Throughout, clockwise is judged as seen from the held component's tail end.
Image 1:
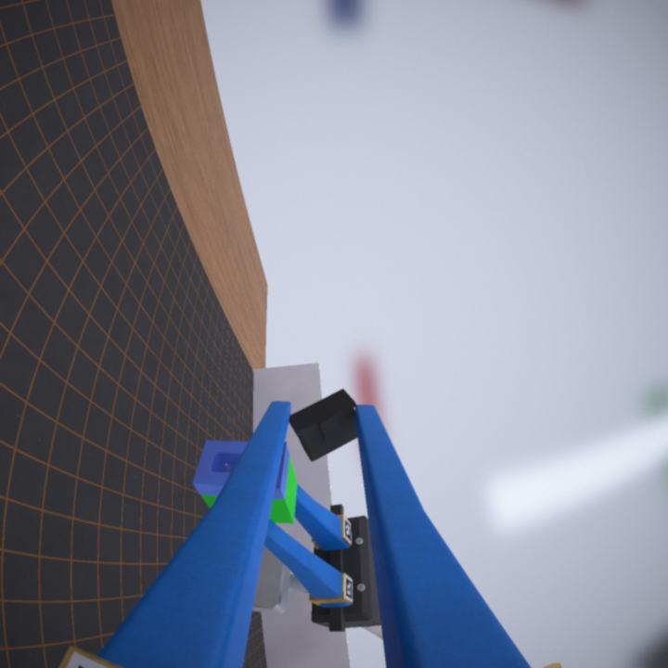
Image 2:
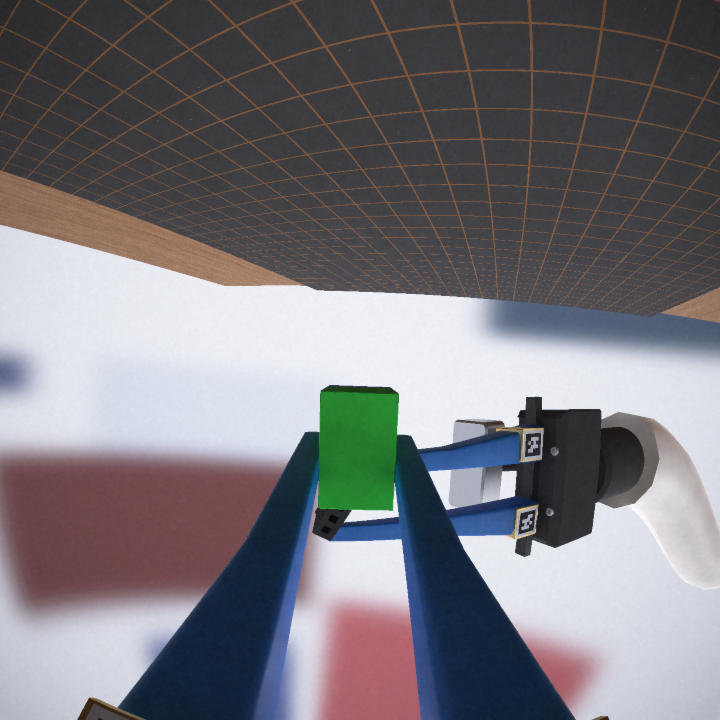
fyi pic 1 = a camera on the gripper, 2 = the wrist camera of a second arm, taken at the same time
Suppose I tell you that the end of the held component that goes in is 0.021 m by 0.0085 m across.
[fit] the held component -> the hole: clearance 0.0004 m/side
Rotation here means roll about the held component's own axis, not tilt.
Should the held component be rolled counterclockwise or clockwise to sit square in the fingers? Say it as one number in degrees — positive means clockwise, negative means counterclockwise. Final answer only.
27
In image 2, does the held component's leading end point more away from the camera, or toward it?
toward
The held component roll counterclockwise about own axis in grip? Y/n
yes
